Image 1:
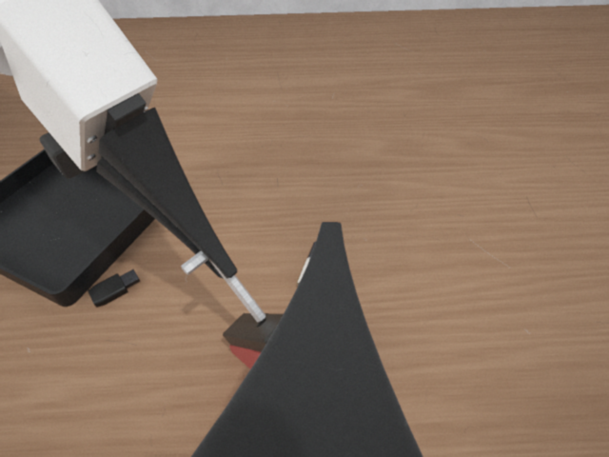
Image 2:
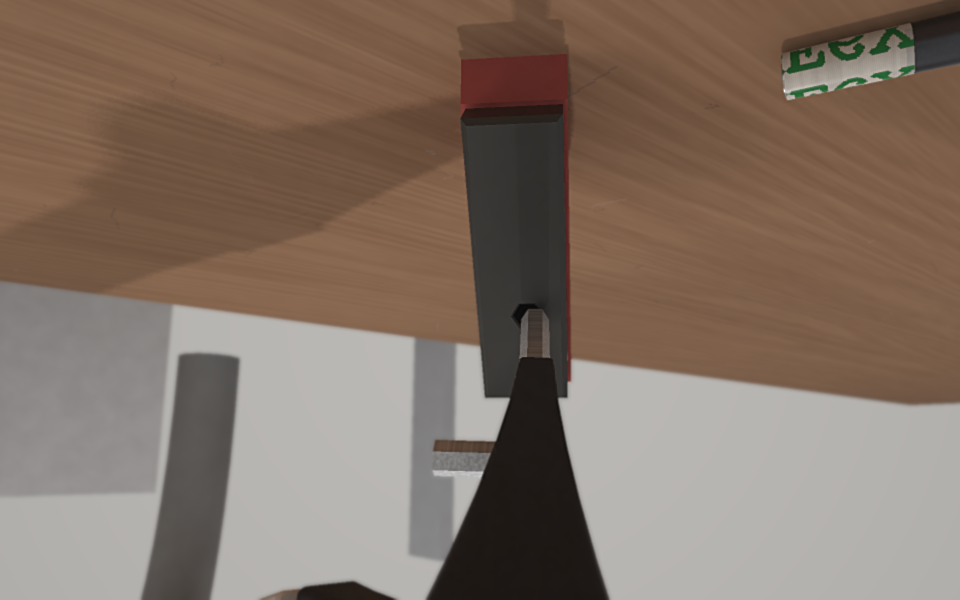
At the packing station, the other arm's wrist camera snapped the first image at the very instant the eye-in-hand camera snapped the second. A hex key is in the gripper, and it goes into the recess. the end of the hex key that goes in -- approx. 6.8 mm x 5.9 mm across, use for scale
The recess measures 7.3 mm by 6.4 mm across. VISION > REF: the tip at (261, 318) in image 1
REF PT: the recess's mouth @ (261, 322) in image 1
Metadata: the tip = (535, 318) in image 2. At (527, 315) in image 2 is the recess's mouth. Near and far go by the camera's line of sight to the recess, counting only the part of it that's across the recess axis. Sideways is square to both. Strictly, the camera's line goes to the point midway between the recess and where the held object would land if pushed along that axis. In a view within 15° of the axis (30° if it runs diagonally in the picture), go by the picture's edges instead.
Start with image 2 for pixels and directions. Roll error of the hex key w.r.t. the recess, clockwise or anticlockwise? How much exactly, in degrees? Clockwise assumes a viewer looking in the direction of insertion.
3 degrees clockwise
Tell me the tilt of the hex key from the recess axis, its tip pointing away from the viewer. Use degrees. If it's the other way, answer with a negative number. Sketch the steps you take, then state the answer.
Tip at (535, 318)
10 mm back along its center line: (534, 339)
If it were straight, that would be at (533, 339)
The difference has a component of 0.2 px away from the viewer
At about 3.61 px/mm, that's 0.2 / 3.61 = 0.1 mm
Its tail end leans asin(0.1 / 10) = 1° that way, so its tip points toward the viewer
So: -1
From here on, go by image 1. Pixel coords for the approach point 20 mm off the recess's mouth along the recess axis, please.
(240, 298)
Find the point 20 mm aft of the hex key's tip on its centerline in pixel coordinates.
(242, 293)
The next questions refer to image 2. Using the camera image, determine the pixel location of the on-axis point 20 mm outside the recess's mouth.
(523, 358)
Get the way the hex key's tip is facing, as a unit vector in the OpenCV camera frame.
[0.06, -0.50, 0.86]
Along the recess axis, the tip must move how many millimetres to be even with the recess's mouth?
1.4 mm
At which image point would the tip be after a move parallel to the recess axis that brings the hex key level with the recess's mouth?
(535, 315)
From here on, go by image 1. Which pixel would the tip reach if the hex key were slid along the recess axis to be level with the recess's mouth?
(263, 320)
